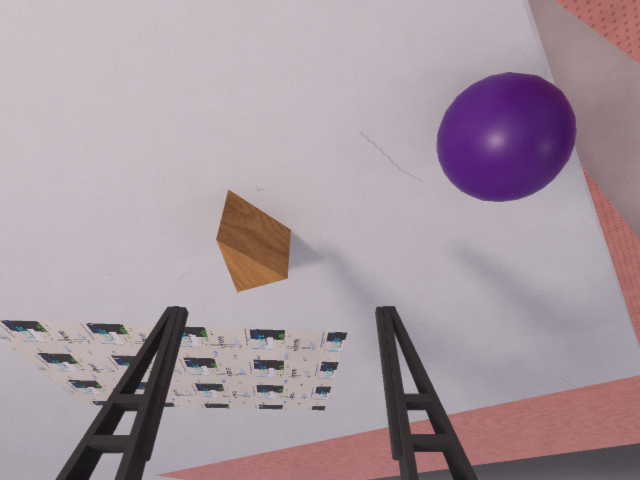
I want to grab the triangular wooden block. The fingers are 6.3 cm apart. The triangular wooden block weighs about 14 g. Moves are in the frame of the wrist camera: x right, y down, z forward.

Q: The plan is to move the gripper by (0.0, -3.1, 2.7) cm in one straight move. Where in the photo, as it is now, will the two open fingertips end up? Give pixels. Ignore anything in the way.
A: (211, 221) and (365, 221)

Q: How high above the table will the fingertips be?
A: 4.3 cm

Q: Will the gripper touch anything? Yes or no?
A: No

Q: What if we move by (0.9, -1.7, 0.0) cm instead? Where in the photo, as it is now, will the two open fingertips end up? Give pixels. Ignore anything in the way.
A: (214, 257) and (402, 257)

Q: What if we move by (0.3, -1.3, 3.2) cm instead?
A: (223, 264) and (372, 264)
